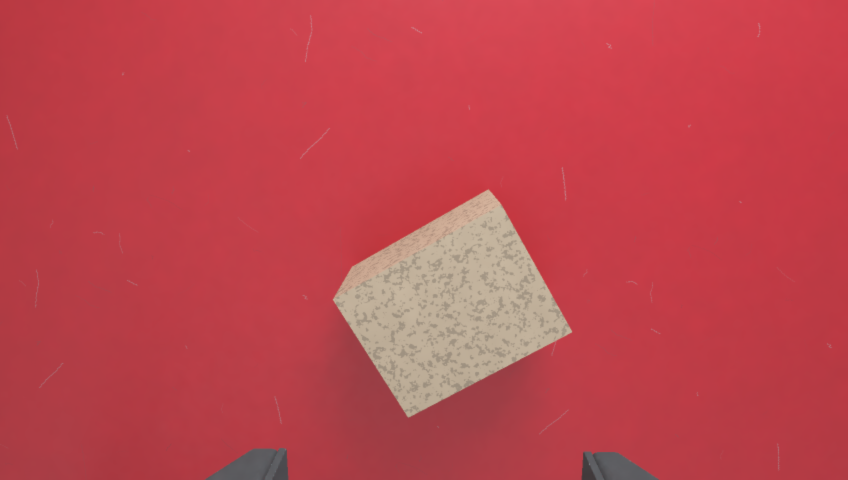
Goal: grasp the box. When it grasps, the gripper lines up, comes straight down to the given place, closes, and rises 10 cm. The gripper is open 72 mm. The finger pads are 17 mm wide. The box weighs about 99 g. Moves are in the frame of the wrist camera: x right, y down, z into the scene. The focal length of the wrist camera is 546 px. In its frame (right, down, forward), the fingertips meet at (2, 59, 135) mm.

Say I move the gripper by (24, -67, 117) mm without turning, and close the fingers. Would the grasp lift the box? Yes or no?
No

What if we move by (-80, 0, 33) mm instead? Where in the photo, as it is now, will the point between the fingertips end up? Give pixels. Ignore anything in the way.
(171, 432)

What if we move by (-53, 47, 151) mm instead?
(327, 441)

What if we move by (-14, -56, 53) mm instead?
(390, 248)
